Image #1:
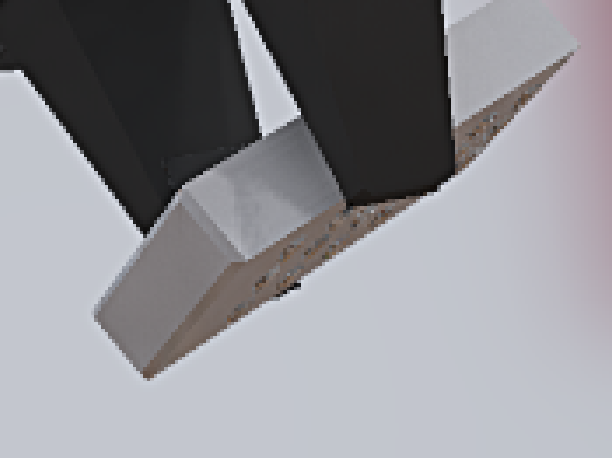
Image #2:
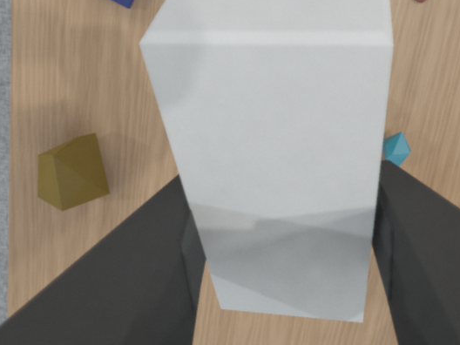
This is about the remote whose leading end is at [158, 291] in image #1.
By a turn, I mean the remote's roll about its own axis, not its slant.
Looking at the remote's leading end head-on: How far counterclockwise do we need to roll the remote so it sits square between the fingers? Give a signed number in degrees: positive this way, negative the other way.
-9
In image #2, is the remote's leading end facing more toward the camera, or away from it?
away
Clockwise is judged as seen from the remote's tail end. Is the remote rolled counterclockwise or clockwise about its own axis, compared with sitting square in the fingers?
clockwise
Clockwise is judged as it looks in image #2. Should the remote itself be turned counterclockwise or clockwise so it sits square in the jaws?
counterclockwise
